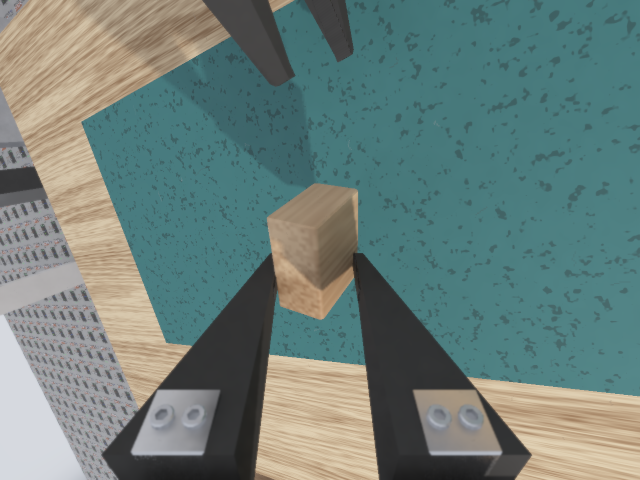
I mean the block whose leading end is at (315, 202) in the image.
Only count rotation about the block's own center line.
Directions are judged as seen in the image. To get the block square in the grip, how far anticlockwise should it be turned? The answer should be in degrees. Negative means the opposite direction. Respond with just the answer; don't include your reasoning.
29
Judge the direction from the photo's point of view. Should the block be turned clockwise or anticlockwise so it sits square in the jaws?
anticlockwise
